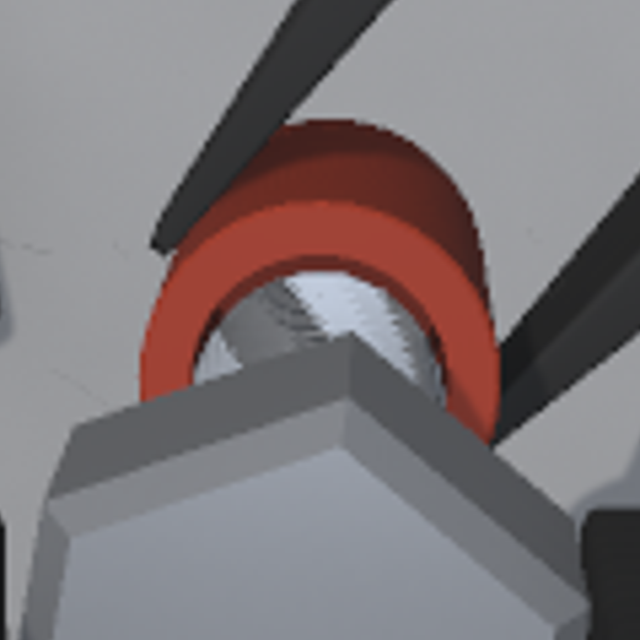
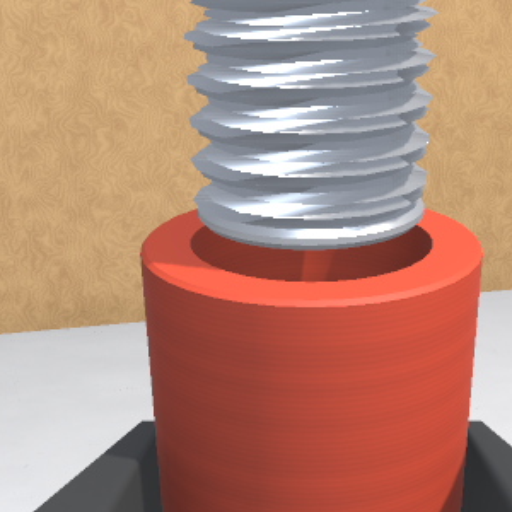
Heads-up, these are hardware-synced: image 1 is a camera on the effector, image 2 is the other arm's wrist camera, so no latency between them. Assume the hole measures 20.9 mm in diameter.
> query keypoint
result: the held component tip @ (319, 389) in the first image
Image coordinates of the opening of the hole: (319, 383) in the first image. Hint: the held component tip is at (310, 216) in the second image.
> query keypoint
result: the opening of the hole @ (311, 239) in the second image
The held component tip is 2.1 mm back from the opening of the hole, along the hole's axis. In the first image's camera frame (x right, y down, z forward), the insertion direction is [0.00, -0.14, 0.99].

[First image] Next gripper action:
It's lined up and straight, so slide it straight in.
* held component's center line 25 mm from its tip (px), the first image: (311, 467)
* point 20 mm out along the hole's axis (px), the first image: (313, 441)
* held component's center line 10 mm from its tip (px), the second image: (310, 94)
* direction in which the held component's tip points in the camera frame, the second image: [0.00, 0.87, 0.49]
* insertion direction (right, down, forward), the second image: [0.00, 0.87, 0.50]
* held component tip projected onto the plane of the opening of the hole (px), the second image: (310, 239)
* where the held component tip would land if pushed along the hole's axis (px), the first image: (319, 383)
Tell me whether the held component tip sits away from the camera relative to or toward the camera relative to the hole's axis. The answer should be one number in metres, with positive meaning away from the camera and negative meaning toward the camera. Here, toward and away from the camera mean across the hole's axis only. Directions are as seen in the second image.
0.0000
